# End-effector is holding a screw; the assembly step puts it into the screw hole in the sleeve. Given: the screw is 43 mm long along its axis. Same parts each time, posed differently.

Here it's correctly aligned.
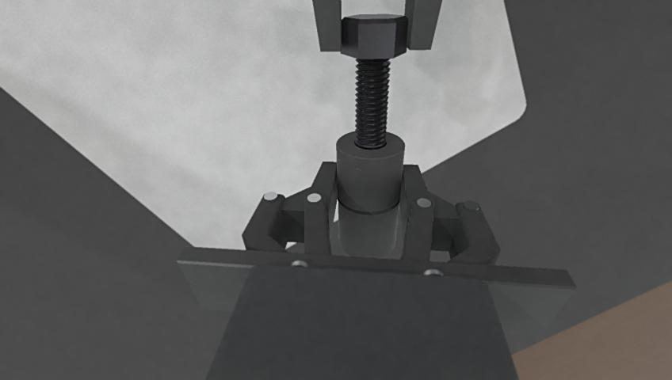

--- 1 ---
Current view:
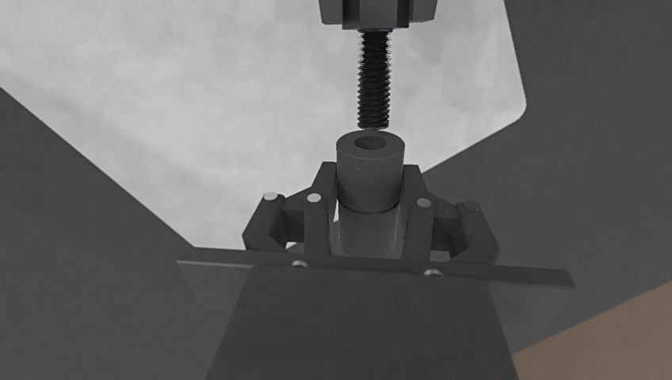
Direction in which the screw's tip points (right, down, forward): [0.02, 0.91, 0.42]

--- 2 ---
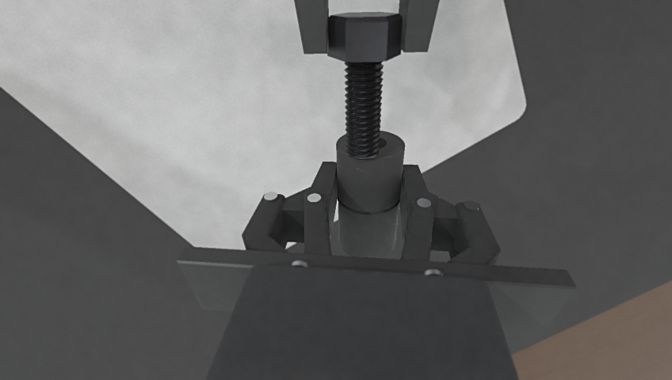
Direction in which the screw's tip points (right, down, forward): [0.02, 0.84, 0.54]

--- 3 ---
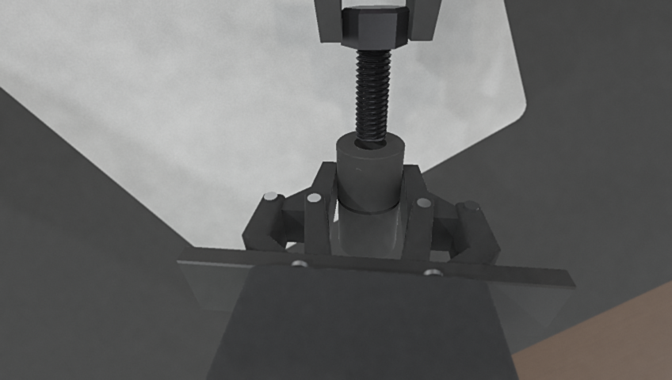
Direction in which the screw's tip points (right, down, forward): [0.02, 0.84, 0.54]

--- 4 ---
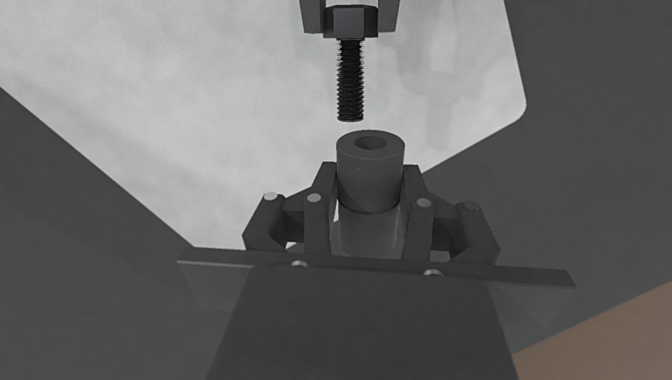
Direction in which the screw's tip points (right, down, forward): [0.01, 0.91, 0.42]

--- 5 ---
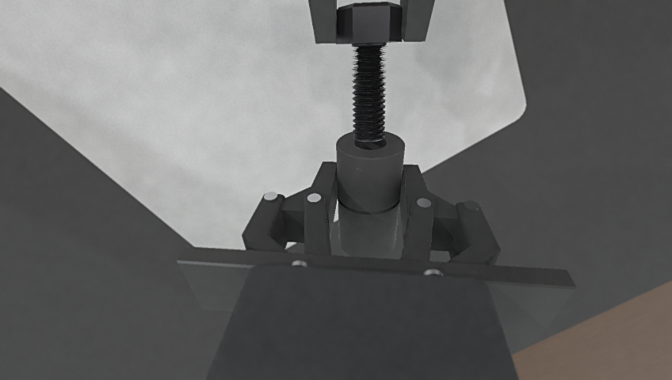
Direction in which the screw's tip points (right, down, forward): [0.03, 0.92, 0.40]

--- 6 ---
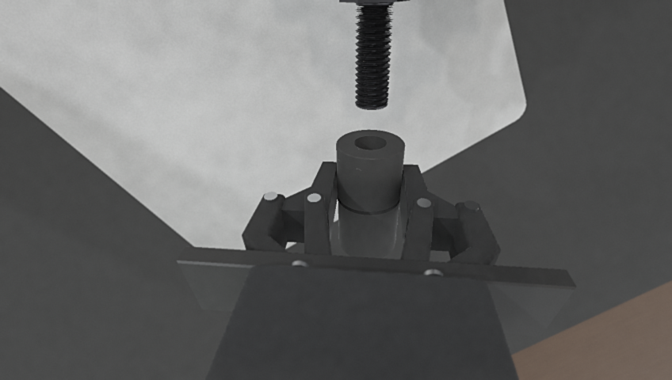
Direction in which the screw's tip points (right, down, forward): [0.02, 0.84, 0.54]

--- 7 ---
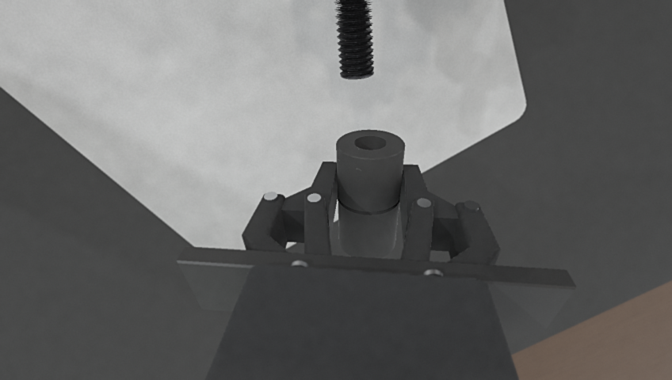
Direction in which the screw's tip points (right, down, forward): [0.09, 0.83, 0.55]
